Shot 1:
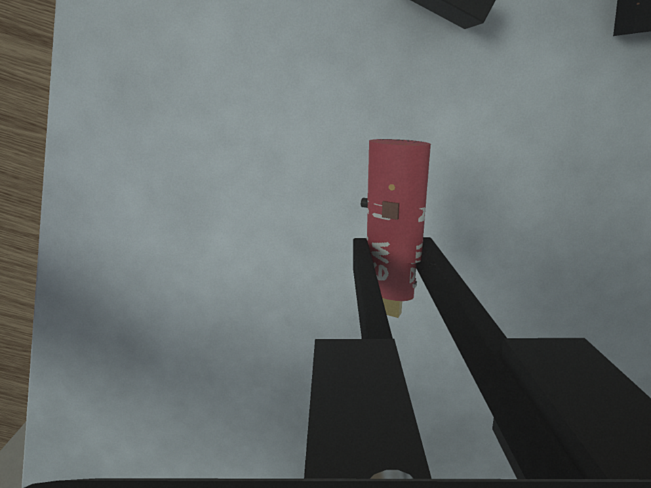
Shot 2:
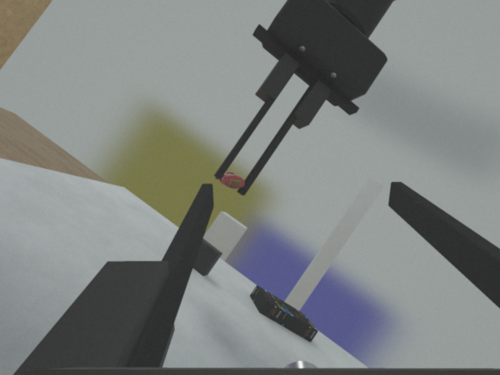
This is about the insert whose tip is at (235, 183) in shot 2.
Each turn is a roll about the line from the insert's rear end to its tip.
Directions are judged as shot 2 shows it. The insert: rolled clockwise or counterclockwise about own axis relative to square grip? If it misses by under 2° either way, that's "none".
counterclockwise

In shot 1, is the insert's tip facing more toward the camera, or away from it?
away
